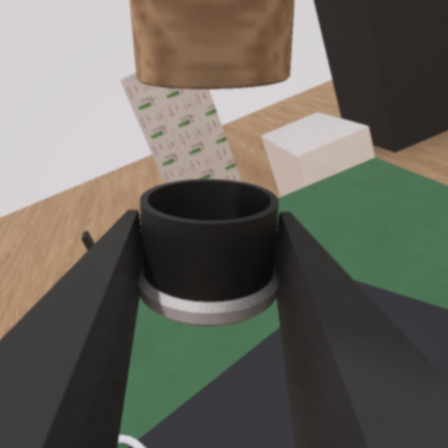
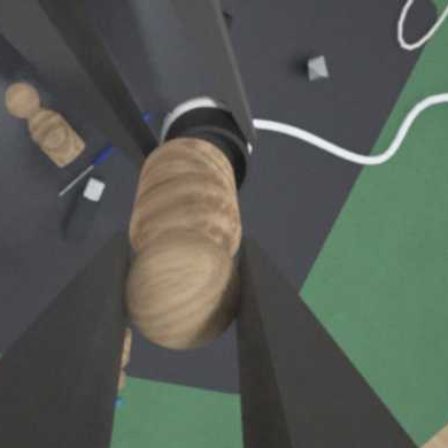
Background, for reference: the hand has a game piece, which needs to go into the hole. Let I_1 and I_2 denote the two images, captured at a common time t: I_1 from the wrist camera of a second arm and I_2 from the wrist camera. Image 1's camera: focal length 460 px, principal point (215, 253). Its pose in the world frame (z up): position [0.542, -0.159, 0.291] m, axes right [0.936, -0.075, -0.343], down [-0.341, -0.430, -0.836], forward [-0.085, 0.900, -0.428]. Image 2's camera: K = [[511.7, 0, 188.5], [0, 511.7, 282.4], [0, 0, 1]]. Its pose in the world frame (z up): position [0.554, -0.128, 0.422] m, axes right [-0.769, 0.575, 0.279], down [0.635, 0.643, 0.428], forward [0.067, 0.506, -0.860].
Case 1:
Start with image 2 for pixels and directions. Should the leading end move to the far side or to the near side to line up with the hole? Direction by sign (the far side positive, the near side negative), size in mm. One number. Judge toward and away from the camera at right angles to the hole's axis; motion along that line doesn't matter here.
+9
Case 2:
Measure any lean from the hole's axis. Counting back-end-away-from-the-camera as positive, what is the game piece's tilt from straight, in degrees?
-3 degrees
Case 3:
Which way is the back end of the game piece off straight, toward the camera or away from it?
Toward the camera, by 3°.
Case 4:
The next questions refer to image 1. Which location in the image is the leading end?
(213, 78)
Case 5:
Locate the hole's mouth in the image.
(209, 198)
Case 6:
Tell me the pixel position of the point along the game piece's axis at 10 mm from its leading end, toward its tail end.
(212, 15)
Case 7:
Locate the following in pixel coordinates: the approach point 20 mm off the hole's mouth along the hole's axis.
(210, 105)
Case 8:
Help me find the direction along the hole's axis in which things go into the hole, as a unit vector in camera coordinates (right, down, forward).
[-0.02, 0.90, 0.43]
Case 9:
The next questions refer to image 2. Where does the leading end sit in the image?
(187, 183)
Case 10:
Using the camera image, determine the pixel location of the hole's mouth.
(206, 169)
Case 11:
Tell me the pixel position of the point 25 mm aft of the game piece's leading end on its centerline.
(185, 225)
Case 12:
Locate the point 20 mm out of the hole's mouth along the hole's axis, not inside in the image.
(206, 199)
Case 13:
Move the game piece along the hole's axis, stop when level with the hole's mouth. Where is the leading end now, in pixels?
(188, 145)
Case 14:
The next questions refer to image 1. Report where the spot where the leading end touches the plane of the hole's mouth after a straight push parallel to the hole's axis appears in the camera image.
(211, 214)
